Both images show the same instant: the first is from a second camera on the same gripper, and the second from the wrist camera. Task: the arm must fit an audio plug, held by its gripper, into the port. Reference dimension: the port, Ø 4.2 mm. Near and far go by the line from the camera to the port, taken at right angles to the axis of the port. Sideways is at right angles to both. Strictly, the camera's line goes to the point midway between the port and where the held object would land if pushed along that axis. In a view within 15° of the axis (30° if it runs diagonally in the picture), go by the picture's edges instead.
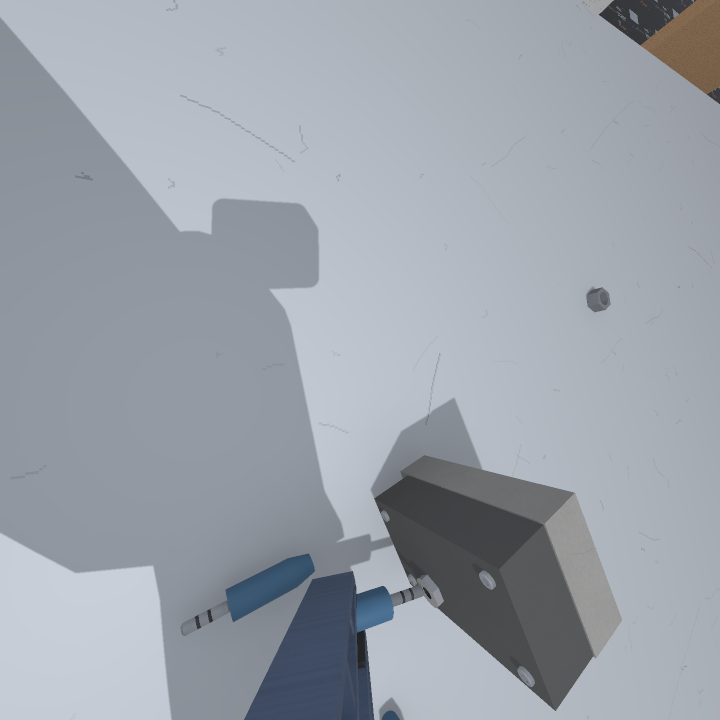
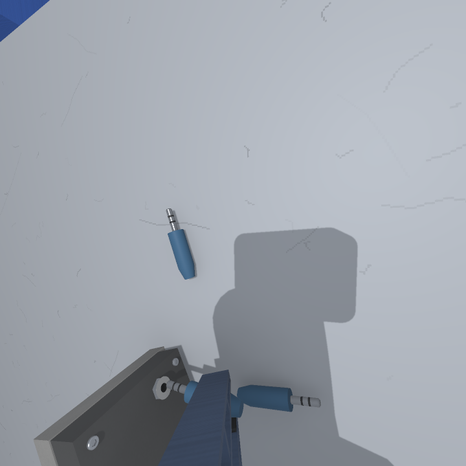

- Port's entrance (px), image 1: (427, 592)
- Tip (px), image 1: (421, 590)
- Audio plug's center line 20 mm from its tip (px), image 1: (370, 608)
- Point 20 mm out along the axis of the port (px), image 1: (381, 635)
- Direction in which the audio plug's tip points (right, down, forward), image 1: [0.91, -0.01, 0.41]
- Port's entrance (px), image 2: (163, 387)
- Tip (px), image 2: (167, 383)
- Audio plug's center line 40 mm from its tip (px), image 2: (236, 407)
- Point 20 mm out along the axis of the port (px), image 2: (192, 384)
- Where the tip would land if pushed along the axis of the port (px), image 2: (167, 383)
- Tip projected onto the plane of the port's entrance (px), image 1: (422, 589)
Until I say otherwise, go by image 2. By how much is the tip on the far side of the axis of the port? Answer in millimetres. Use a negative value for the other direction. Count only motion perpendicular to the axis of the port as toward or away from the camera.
2
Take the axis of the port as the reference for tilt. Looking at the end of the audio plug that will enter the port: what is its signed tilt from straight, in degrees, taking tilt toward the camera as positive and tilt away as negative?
13°
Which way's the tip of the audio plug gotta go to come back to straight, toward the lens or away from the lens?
Away
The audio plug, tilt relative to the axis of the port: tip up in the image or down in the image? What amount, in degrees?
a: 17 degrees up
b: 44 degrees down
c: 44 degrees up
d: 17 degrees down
a
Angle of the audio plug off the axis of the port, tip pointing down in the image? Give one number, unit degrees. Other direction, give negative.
-17
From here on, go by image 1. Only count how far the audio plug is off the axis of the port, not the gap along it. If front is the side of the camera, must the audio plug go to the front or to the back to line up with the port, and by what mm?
To the front, 2 mm.
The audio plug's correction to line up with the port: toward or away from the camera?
Toward
